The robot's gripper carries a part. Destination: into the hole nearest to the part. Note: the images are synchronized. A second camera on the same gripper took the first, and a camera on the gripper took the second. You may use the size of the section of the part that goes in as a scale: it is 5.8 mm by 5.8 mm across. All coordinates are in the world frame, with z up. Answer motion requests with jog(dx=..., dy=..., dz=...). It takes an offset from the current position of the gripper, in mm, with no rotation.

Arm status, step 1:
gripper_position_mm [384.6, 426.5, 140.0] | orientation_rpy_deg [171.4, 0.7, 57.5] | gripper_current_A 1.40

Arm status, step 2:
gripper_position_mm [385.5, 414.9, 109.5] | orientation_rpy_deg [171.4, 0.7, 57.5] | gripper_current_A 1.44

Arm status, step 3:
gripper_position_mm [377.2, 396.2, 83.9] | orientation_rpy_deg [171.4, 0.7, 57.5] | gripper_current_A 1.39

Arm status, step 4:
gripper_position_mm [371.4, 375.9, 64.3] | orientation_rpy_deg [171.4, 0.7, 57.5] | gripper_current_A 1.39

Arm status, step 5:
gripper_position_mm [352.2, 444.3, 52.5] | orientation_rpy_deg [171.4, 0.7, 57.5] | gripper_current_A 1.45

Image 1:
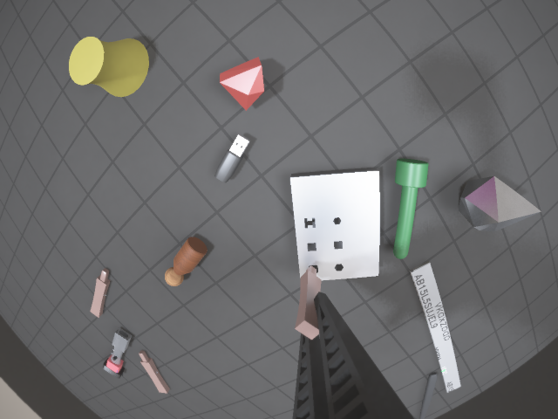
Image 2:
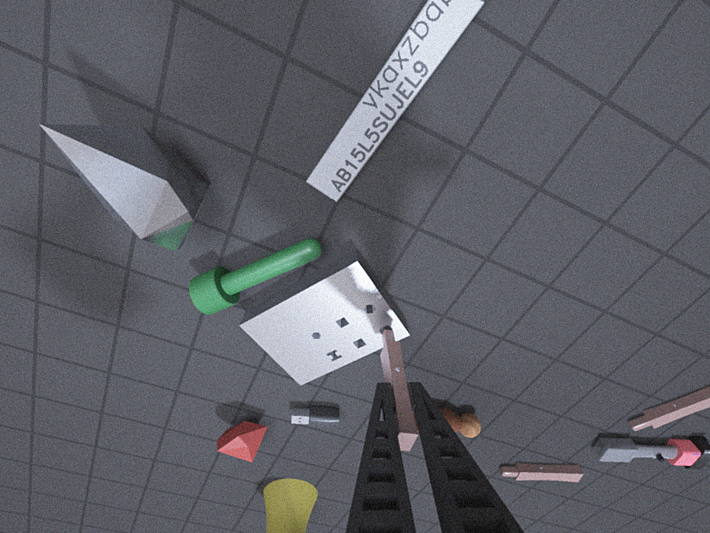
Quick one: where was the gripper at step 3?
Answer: [377.2, 396.2, 83.9]
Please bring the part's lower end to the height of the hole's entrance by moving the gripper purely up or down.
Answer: jog(dx=0.0, dy=0.0, dz=-0.2)
